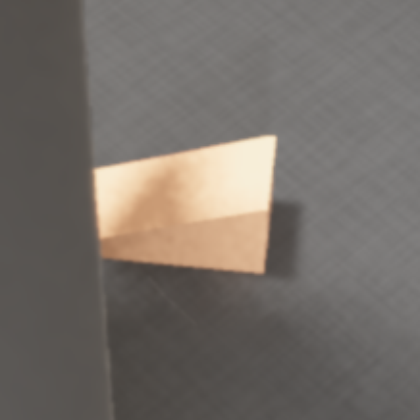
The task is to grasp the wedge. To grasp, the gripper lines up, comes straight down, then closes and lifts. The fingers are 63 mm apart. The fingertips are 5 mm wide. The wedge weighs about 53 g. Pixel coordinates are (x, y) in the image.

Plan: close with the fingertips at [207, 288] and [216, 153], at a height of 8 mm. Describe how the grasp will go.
It's held firmly, and lifts cleanly.
